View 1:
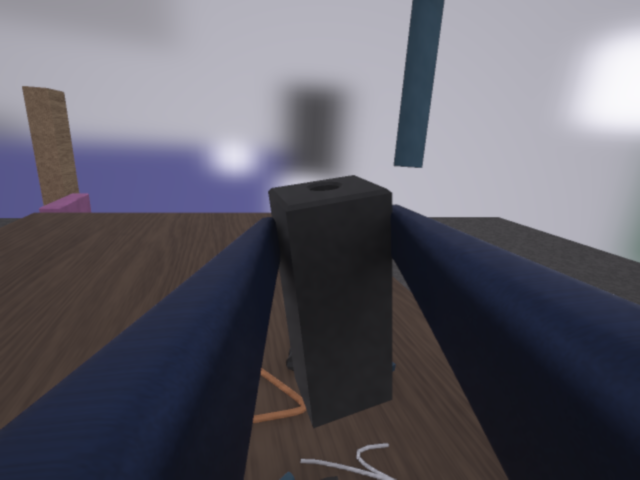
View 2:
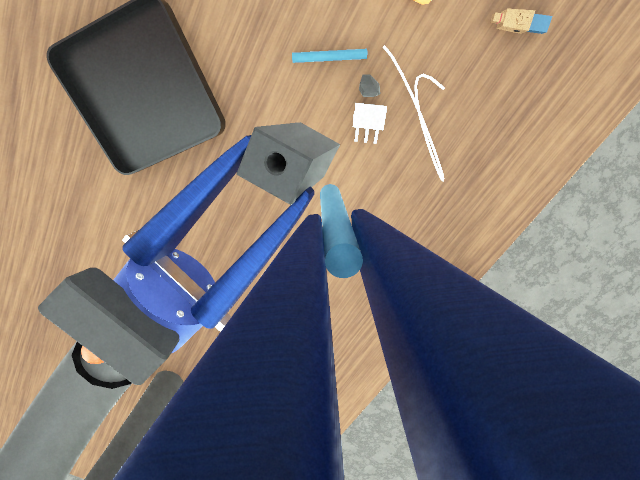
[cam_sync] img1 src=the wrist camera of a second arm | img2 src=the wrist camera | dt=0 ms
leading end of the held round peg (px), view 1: [407, 167]
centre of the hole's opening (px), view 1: [324, 186]
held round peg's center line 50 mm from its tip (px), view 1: [426, 12]
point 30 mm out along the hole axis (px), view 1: [316, 88]
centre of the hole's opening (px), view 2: [275, 163]
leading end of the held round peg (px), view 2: [330, 194]
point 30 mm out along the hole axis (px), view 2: [252, 172]
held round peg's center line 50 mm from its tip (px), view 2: [336, 223]
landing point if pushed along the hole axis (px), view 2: [330, 193]
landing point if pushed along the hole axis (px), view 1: [407, 172]
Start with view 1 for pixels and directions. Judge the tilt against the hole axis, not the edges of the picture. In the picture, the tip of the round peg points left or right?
left
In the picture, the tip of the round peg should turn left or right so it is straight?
right
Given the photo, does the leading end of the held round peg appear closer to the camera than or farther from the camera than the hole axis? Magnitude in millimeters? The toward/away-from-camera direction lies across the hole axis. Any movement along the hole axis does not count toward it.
farther, 14 mm
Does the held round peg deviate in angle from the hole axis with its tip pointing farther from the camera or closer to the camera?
closer
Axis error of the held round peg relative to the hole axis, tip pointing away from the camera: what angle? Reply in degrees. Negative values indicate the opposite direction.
-11
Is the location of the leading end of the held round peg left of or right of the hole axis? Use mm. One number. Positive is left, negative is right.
-29
